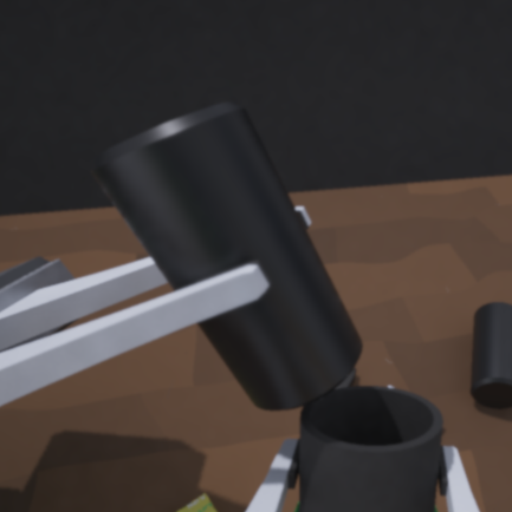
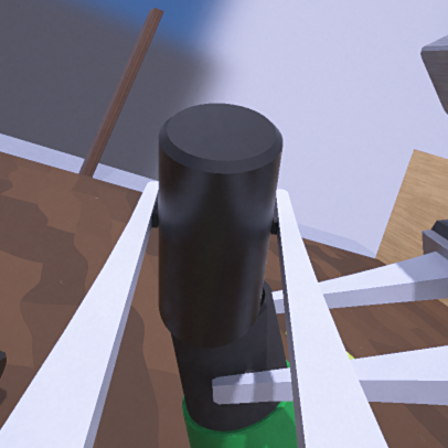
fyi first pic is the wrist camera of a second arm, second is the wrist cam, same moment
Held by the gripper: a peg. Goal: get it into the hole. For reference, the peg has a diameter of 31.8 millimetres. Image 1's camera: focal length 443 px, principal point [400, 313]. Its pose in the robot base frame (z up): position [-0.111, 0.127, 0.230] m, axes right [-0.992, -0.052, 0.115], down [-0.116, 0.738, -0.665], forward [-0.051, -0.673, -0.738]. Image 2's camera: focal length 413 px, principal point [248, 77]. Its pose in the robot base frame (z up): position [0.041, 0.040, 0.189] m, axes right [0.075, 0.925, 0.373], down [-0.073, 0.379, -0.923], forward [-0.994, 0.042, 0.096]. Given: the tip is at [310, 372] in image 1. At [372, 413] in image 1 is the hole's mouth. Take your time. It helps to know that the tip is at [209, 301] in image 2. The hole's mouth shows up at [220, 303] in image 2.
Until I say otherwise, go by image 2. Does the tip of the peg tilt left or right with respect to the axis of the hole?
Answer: left

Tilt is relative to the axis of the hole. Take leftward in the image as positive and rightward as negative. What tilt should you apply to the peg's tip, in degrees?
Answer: -11°

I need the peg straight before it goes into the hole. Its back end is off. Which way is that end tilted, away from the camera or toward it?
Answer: Toward the camera.

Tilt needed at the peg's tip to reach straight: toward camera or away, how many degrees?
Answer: Toward, 27°

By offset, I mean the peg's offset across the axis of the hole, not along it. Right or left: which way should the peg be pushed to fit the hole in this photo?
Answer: It should be pushed to the right.

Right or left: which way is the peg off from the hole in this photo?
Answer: It's off to the left.

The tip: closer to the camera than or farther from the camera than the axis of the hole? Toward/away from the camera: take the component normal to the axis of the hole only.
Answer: closer
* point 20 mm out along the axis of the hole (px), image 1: [376, 342]
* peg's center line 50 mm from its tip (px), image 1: [204, 194]
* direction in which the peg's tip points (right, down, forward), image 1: [0.36, 0.82, 0.45]
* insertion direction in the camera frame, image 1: [-0.06, 0.97, 0.23]
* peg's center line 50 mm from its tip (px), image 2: [218, 172]
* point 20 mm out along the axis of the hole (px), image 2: [209, 248]
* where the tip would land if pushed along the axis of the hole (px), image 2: [216, 332]
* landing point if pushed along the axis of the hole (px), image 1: [309, 407]

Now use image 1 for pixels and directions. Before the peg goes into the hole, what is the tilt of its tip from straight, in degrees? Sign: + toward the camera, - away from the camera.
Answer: -13°

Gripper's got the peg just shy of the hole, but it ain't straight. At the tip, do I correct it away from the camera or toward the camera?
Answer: Toward

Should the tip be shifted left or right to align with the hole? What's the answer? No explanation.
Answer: right
